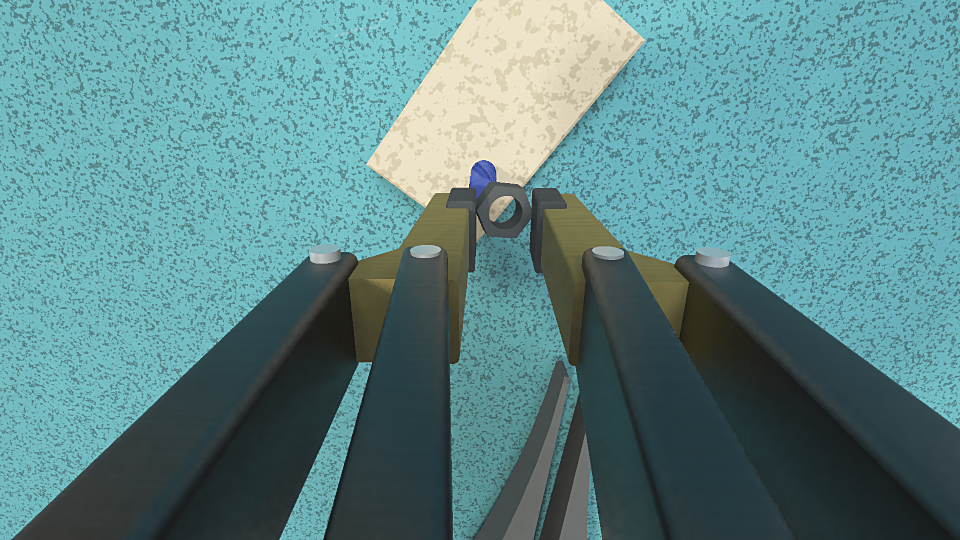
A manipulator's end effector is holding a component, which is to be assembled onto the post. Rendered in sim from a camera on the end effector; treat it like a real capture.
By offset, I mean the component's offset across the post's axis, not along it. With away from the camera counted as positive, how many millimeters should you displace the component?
-2.9 mm
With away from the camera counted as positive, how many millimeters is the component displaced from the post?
2.9 mm
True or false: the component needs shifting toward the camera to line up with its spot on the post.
True
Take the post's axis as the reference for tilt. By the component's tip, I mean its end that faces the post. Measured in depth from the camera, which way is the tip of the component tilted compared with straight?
Away from the camera
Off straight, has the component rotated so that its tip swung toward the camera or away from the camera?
Away from the camera
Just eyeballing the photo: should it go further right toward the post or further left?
It should go further left.
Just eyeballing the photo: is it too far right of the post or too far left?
It's too far right.
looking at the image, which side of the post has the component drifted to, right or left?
right
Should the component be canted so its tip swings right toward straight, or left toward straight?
Right
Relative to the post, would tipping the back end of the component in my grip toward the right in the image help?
No
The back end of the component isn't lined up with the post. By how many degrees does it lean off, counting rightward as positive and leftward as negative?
+11°
